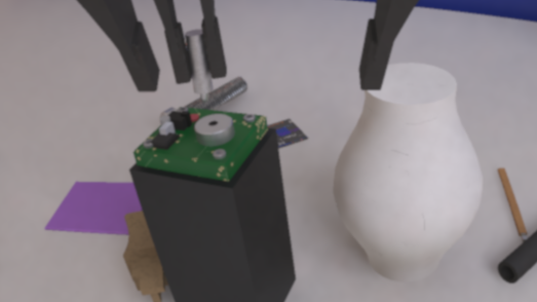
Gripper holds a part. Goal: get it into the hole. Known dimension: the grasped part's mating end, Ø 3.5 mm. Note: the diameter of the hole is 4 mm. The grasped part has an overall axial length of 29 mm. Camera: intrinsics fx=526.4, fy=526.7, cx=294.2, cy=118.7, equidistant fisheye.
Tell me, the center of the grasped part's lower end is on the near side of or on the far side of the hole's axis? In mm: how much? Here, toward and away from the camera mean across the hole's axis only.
near side, 4 mm

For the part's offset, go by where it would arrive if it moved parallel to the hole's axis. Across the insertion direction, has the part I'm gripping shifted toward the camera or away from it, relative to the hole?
It has shifted toward the camera.

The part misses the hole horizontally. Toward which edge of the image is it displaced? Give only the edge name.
left

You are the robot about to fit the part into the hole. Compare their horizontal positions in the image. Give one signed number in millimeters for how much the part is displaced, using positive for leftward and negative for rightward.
+1 mm

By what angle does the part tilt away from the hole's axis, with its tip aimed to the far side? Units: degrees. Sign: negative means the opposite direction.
-1
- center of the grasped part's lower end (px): [205, 101]
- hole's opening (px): [213, 123]
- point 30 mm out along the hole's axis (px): [200, 57]
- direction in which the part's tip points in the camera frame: [0.07, 0.88, 0.47]
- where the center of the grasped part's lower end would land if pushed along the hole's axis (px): [210, 128]
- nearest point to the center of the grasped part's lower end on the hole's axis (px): [208, 96]
